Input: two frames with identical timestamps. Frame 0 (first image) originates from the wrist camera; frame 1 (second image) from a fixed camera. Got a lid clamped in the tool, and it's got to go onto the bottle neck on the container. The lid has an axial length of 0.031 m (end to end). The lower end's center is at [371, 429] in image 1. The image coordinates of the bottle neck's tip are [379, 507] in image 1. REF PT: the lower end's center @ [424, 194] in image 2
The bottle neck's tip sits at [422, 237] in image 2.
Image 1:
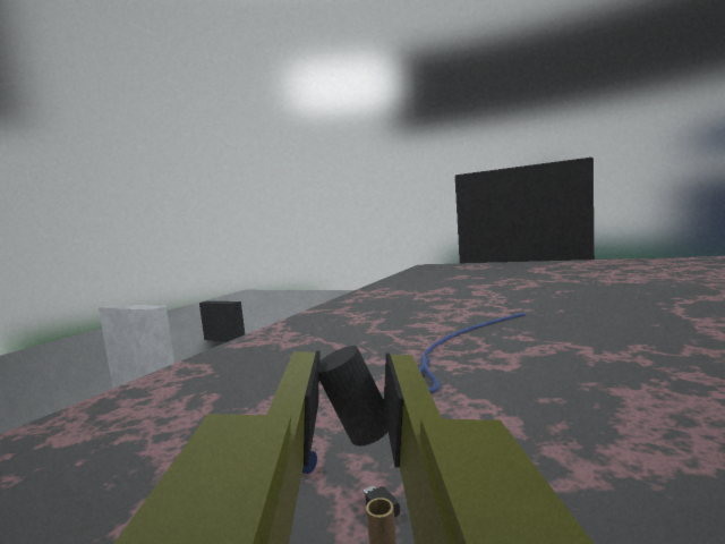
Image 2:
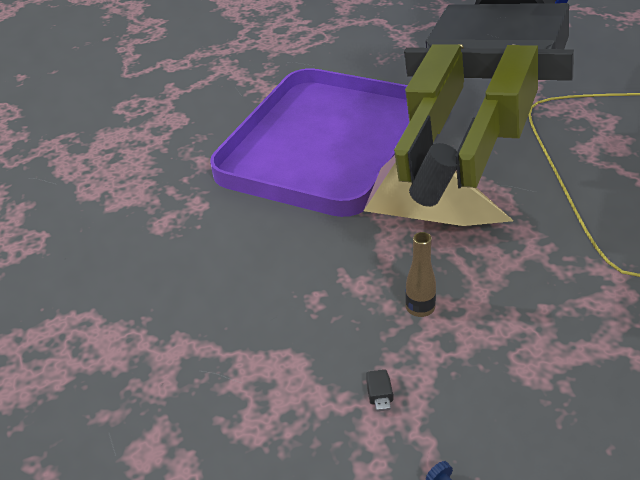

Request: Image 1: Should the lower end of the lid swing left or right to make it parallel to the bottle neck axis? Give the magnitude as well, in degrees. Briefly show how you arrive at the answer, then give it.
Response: Lower end at [371, 429]
30 mm back along its center line: [336, 360]
If it were straight, that would be at [365, 351]
The difference has a component of 28.8 px left
At about 2.77 px/mm, that's 28.8 / 2.77 = 10.4 mm
Its back end leans asin(10.4 / 30) = 20° that way, so its lower end points right
So: 20° left
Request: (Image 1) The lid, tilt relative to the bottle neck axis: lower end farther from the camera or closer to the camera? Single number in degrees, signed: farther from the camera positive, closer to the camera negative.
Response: 2
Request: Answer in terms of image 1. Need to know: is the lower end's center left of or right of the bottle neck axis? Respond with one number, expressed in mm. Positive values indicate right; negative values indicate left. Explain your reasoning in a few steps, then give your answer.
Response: Lower end at [371, 429], bottle neck at [379, 507]
Gap along the axis ≈ 31.5 mm
Pushed straight on, it lands at [378, 507]
Its miss has a component of 0.9 px left
Scale that way ≈ 2.62 px/mm
Offset = 0.9 / 2.62 = 0.3 mm
So: -0.3
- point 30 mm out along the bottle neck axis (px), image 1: [373, 433]
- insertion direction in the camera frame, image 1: [0.09, 0.99, 0.13]
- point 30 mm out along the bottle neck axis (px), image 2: [423, 196]
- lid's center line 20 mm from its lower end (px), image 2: [437, 169]
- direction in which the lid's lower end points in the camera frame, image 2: [-0.27, 0.64, 0.72]
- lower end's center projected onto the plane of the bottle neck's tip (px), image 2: [422, 237]
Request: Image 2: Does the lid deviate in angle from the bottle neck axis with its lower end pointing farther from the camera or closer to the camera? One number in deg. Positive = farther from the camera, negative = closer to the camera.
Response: 4
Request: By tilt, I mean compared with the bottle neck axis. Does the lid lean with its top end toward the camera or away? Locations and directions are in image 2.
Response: toward
